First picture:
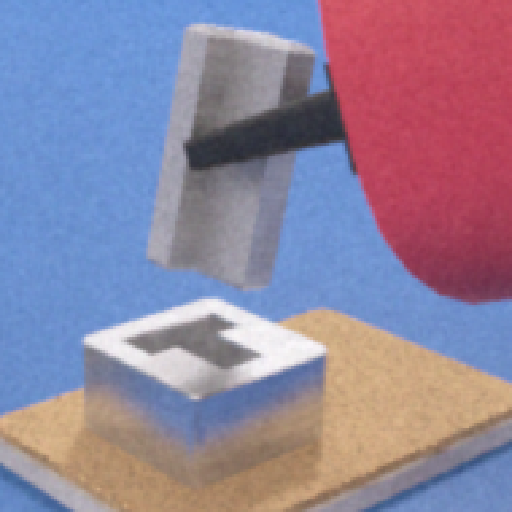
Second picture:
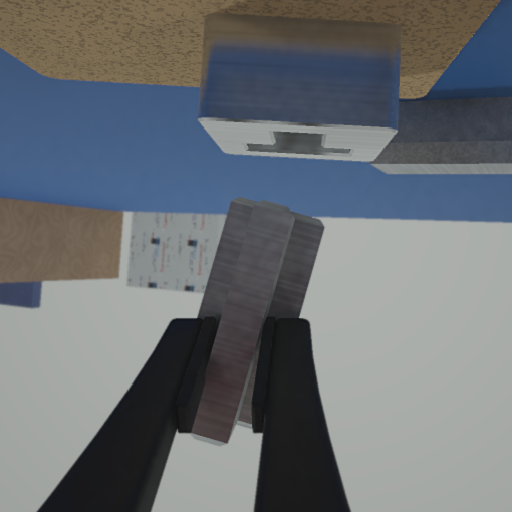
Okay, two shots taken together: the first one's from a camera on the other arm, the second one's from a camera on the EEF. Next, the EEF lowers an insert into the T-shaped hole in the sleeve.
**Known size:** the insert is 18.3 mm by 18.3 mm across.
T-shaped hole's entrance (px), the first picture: (204, 343)
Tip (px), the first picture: (218, 277)
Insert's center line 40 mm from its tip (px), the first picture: (262, 41)
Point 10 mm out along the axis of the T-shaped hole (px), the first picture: (206, 290)
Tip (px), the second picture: (278, 206)
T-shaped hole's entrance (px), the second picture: (298, 143)
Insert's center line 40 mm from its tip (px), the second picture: (216, 422)
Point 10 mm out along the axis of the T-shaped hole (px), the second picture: (295, 198)
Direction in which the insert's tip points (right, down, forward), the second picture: [0.27, -0.96, 0.06]
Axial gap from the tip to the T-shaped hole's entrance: 11.6 mm
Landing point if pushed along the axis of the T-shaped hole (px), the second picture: (282, 143)
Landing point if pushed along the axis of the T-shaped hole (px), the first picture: (216, 339)
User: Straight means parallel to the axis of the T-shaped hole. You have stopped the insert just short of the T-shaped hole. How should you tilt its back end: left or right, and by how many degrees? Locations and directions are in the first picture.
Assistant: Left, 9°
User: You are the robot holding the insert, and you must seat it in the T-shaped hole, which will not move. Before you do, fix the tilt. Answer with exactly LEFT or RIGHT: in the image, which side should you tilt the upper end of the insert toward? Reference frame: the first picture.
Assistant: LEFT
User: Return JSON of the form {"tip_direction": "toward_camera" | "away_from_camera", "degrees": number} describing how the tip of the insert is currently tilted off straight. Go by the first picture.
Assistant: {"tip_direction": "toward_camera", "degrees": 9}
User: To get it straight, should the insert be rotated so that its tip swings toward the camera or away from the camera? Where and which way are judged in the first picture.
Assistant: Away from the camera
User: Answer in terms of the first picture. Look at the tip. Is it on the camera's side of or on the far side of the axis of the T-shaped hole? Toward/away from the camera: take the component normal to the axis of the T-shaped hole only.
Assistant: Far side
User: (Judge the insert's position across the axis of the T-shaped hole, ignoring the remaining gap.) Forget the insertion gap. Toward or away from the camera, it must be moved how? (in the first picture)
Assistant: Toward the camera
